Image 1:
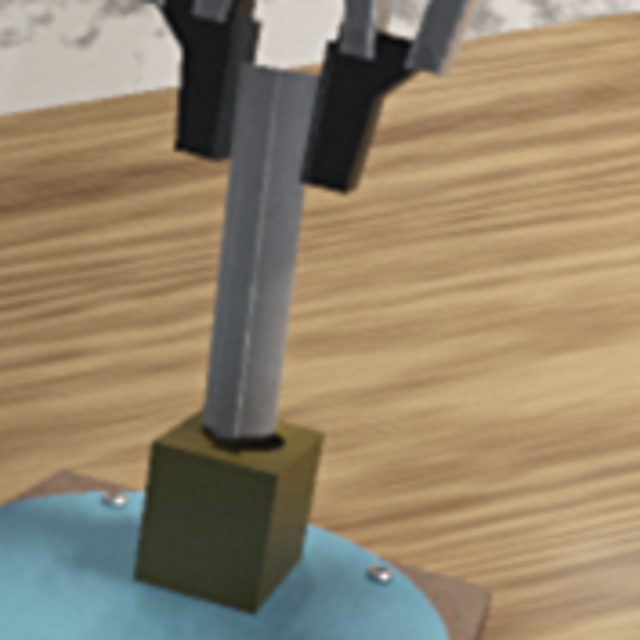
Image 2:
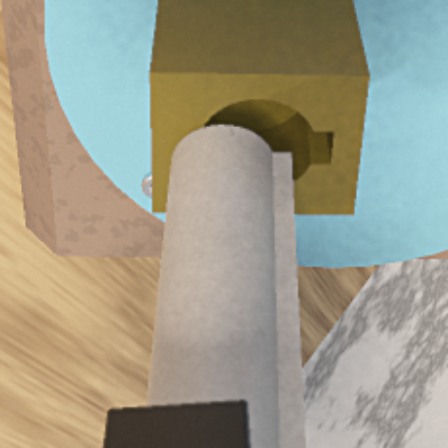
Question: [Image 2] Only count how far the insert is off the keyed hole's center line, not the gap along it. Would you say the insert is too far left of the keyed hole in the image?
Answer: Yes

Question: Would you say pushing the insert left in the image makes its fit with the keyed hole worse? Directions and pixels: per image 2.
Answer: Yes

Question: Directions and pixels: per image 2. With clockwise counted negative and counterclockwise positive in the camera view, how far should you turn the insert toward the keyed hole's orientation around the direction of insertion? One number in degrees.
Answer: -4.5°

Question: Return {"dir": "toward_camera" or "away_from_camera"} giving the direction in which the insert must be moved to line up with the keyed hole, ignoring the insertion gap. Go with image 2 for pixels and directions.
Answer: {"dir": "toward_camera"}

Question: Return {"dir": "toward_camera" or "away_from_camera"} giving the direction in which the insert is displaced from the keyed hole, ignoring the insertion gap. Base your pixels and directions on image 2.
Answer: {"dir": "away_from_camera"}

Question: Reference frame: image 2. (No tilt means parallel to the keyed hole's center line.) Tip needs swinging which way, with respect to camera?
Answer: Away from the camera.

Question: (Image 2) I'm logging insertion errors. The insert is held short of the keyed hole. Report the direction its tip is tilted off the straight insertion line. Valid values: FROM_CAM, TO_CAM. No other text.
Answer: TO_CAM

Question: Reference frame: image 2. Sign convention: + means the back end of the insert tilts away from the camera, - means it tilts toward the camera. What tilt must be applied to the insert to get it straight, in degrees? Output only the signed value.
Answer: -2.7
